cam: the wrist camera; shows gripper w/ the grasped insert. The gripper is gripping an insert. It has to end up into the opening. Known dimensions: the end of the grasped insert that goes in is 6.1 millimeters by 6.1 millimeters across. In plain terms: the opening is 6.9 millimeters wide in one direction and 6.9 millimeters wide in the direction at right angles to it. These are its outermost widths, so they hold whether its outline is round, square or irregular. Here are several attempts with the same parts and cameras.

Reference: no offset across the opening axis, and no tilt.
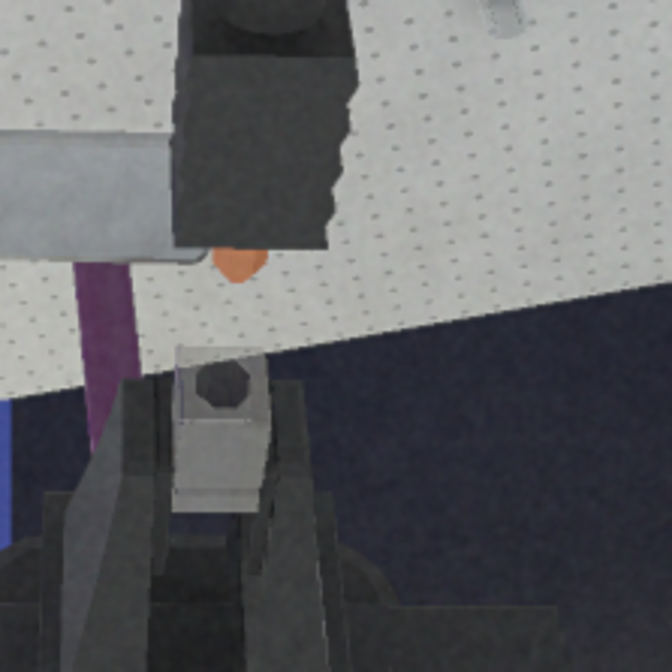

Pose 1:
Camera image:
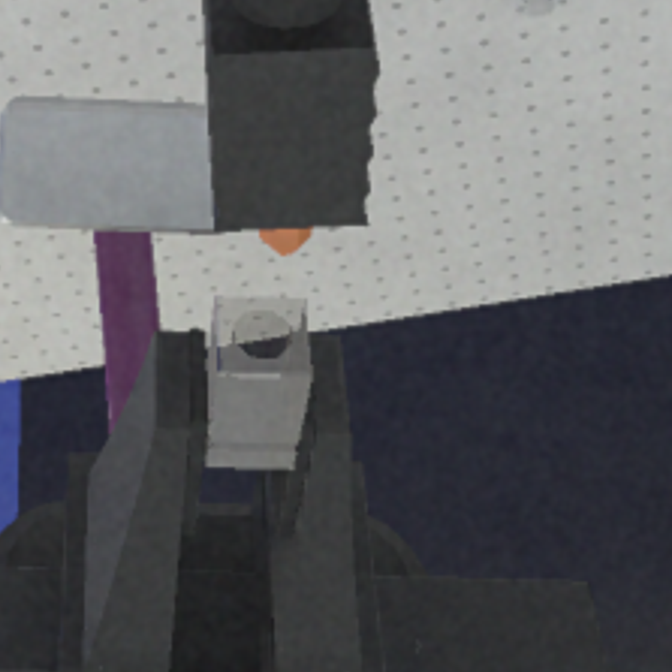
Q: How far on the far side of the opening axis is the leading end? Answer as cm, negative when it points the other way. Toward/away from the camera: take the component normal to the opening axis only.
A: 0.28
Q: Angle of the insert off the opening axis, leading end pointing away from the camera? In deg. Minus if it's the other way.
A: 5
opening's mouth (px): (262,333)

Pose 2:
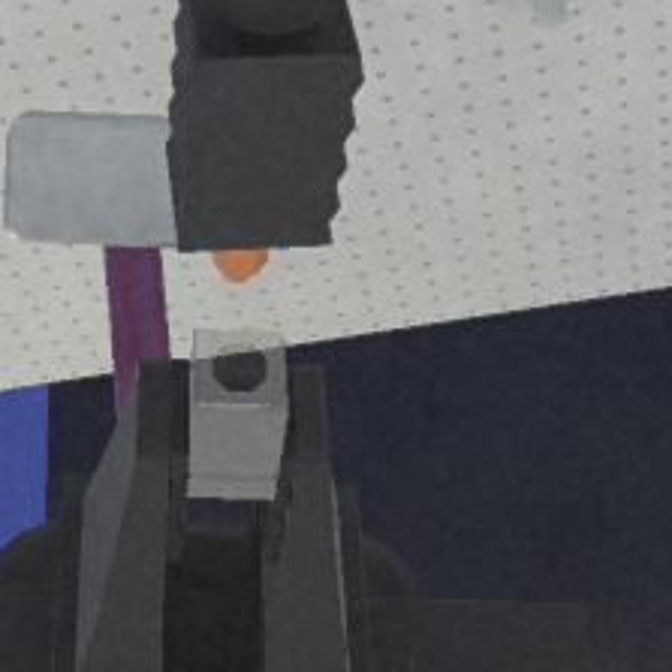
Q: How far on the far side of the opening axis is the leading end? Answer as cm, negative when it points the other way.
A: 0.07
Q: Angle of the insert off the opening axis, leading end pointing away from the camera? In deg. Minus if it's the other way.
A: 0
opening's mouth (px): (239,367)
